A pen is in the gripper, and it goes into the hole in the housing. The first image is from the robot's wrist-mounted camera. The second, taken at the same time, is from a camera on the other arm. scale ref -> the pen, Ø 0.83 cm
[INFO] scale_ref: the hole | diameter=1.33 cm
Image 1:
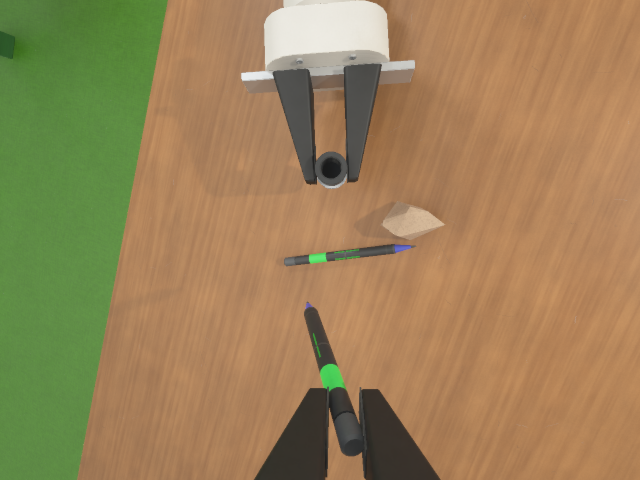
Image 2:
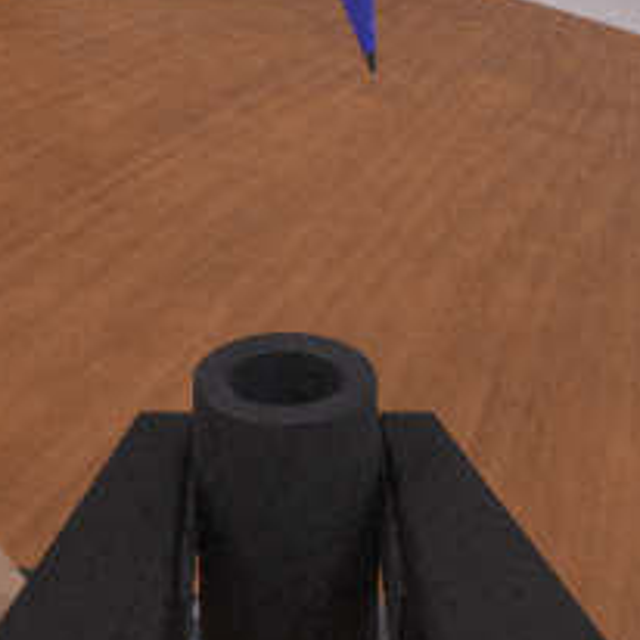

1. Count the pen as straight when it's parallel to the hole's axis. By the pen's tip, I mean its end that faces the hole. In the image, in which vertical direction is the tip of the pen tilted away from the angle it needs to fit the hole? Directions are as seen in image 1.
Up
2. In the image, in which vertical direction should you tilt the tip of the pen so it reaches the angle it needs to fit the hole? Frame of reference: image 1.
Down
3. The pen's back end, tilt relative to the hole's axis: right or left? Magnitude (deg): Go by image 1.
right, 11°
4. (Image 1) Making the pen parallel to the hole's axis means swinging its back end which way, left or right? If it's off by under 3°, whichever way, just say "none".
left
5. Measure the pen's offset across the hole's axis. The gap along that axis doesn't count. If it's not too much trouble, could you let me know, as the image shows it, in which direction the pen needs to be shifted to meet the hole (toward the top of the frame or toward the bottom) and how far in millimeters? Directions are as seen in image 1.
Toward the top of the frame, 83.7 mm
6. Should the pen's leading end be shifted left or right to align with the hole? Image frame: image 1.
right
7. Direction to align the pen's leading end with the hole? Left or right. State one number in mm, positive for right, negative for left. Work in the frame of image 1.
14.4
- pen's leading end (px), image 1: (307,302)
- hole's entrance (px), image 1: (331,168)
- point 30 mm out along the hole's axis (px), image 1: (330,163)
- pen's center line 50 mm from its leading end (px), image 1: (319,340)
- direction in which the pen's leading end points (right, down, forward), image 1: [-0.15, -0.22, 0.96]
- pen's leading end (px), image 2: (374,74)
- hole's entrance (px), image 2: (284,372)
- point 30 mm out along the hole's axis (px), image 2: (279,113)
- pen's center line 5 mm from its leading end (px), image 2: (368,47)
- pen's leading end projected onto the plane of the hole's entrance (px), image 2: (374,152)
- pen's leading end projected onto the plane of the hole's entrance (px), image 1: (308,295)
